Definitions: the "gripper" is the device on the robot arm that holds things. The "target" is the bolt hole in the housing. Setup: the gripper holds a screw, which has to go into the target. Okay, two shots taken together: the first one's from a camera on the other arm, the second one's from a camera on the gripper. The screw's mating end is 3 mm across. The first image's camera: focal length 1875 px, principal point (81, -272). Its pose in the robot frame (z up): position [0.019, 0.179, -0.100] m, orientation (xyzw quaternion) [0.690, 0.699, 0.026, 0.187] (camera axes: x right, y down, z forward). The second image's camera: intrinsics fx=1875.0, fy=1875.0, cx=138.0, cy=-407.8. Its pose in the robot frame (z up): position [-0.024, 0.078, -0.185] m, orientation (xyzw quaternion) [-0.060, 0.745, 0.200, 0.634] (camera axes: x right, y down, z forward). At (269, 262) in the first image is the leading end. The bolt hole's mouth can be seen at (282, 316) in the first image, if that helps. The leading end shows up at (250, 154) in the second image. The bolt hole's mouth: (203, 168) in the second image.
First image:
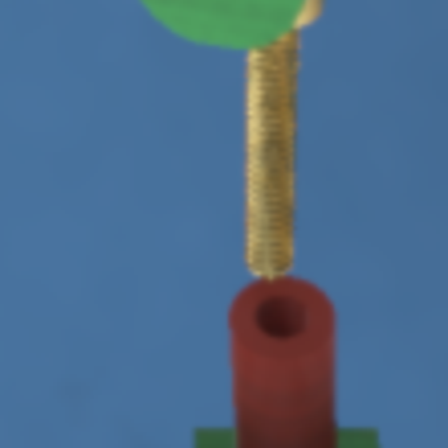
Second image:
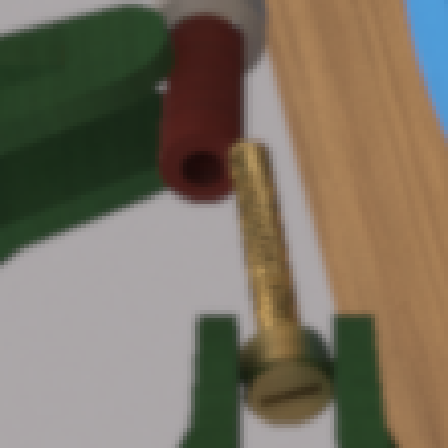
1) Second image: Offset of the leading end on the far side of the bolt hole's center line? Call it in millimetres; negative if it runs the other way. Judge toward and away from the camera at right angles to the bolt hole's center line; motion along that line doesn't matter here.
-1.8
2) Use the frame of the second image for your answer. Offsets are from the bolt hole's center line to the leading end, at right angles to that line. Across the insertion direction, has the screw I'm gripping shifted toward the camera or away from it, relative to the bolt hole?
It has shifted toward the camera.
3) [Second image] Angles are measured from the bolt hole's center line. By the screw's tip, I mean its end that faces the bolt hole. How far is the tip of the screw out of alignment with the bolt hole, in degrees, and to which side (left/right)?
6 degrees, left
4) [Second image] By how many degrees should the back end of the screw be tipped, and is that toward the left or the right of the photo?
6°, toward the left.
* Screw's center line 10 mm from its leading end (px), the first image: (271, 127)
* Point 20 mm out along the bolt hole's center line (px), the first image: (273, 56)
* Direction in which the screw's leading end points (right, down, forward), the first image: [0.03, 0.90, 0.43]
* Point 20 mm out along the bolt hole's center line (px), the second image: (195, 385)
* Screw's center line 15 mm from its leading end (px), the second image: (276, 312)
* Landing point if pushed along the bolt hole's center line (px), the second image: (250, 150)
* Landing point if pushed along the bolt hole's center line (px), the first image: (269, 268)
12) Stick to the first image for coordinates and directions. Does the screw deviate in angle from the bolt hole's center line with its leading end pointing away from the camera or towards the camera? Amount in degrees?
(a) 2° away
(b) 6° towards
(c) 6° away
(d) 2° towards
b
